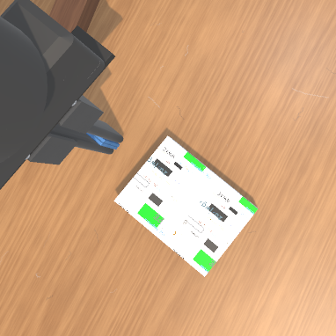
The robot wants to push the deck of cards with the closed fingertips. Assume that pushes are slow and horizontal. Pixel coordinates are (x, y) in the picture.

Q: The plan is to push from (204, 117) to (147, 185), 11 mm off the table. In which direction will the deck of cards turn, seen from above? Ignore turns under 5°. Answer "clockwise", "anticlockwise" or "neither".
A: anticlockwise
